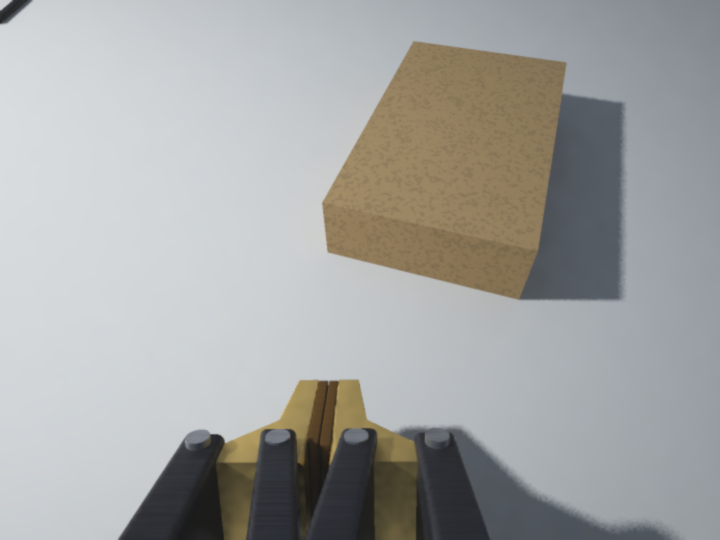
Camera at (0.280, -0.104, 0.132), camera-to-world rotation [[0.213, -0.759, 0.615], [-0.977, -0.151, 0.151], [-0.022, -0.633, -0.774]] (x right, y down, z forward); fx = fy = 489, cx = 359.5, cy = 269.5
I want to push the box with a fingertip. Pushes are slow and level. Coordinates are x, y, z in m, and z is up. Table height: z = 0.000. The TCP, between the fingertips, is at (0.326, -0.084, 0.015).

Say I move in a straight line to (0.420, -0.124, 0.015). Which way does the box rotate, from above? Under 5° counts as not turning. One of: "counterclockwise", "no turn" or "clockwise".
counterclockwise

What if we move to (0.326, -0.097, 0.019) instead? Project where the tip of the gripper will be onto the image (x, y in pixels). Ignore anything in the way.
(384, 418)

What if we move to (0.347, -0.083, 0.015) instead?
(346, 344)
